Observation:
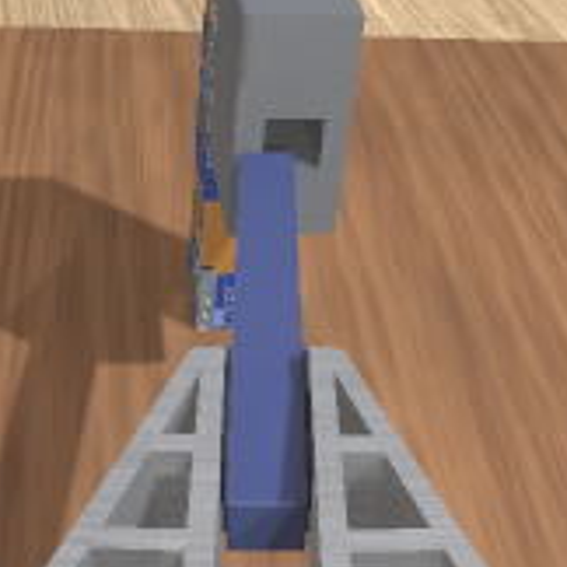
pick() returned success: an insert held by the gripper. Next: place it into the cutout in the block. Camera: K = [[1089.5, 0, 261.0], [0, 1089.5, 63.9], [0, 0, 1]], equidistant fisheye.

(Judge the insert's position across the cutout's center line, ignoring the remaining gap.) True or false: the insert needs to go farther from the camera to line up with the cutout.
False

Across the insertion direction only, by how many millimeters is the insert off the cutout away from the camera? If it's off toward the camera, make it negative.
+4.5 mm
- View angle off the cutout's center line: 35°
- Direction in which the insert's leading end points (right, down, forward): [0.00, -0.44, 0.90]

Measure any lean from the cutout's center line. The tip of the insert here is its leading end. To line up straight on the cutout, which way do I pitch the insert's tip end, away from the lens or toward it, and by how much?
Toward the lens, 5°

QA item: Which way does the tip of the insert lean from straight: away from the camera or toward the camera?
The tip leans 5° away from the camera.
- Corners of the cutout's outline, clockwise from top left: [265, 119], [325, 118], [318, 168], [260, 169]
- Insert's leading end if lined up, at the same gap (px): [293, 147]
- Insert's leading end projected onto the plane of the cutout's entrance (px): [265, 171]

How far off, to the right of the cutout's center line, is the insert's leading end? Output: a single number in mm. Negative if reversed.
-6.6

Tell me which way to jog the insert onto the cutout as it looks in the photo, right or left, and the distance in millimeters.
Right, 6.6 millimeters
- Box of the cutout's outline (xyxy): [260, 118, 325, 169]
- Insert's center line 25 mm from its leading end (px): [266, 248]
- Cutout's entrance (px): [292, 144]
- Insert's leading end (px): [266, 174]

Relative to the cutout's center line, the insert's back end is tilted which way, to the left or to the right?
Left

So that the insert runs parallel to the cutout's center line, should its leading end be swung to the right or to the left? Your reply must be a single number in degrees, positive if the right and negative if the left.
-8
